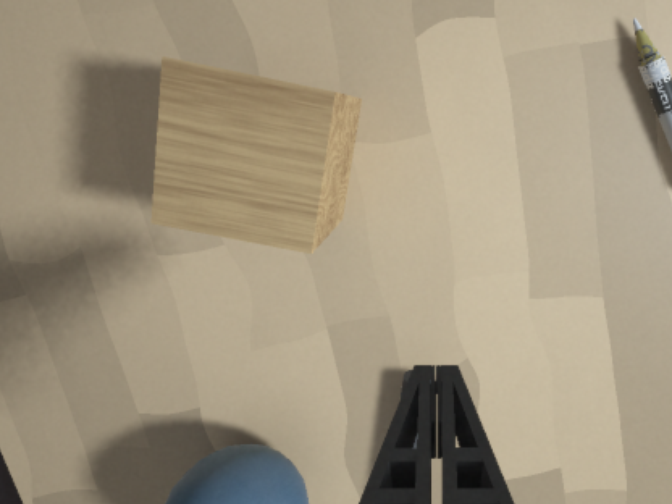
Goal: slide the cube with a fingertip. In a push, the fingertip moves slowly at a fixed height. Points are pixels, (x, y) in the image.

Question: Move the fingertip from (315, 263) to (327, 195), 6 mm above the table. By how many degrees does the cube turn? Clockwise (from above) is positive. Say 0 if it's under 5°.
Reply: -18
